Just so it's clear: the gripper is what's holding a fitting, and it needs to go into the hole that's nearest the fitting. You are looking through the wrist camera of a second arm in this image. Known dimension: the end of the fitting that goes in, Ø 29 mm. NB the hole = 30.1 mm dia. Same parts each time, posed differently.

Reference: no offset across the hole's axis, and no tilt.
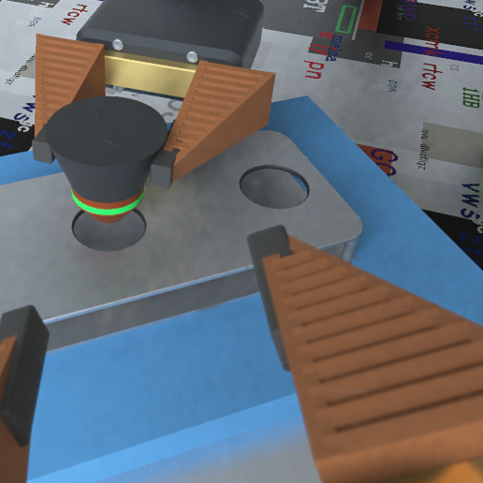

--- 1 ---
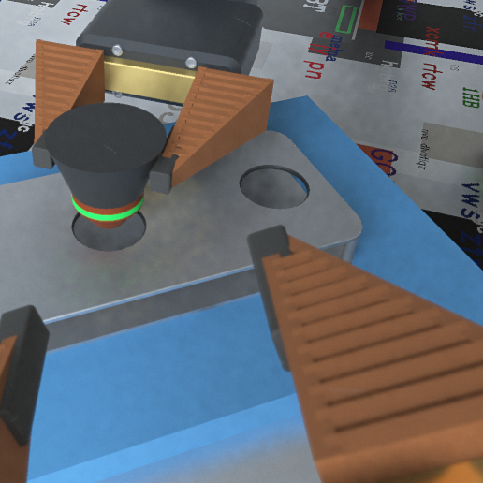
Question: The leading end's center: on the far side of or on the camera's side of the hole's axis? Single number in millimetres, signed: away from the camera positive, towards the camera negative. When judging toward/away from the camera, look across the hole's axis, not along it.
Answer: -0.3
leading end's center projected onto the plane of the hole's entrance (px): (109, 225)
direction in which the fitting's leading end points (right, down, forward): [-0.01, 0.74, 0.67]
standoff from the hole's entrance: 4.2 mm

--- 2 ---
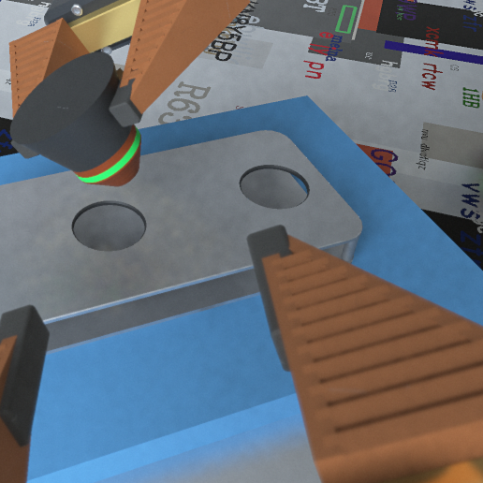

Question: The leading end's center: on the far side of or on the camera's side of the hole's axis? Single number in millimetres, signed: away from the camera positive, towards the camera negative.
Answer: -2.3
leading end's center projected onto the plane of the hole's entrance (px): (125, 228)
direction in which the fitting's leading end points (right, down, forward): [0.54, 0.62, 0.58]
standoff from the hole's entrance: 29.1 mm
